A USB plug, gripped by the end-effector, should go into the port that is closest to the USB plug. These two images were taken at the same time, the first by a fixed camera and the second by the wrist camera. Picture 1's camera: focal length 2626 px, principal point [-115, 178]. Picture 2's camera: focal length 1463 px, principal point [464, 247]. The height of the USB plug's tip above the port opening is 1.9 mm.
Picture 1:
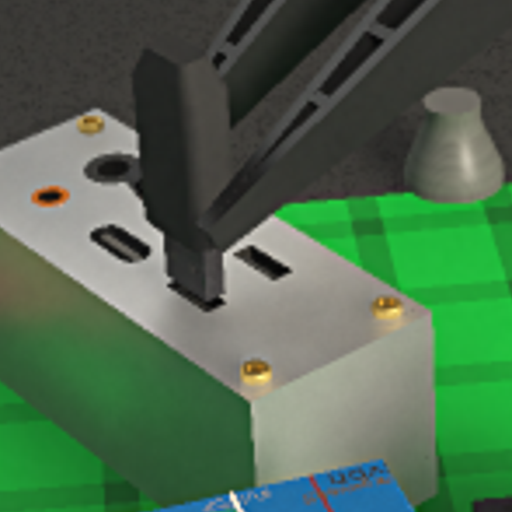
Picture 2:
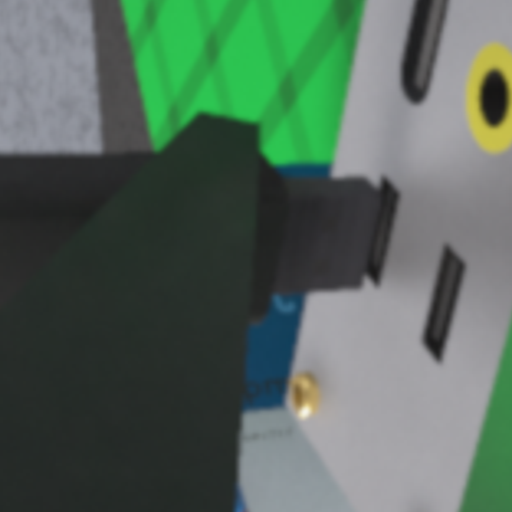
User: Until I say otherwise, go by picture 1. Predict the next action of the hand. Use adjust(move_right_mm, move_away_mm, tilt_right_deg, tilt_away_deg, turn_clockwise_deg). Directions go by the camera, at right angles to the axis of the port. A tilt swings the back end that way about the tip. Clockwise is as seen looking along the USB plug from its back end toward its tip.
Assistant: adjust(-0.1, 0.0, 0, 0, 0)
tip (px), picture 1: [195, 284]
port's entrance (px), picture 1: [196, 293]
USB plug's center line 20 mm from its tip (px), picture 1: [187, 189]
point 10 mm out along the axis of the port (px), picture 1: [192, 246]
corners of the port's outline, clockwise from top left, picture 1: [165, 285], [186, 275], [227, 302], [206, 312]
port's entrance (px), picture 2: [380, 232]
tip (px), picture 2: [365, 233]
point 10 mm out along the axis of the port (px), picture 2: [296, 236]
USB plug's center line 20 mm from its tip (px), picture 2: [190, 241]
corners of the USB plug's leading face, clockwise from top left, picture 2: [367, 174], [384, 194], [363, 290], [346, 269]
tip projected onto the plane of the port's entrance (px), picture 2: [380, 232]
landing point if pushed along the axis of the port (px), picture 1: [196, 293]
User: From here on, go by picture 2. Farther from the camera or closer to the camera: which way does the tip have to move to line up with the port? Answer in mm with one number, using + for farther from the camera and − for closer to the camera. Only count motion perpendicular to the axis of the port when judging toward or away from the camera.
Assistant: 0.1
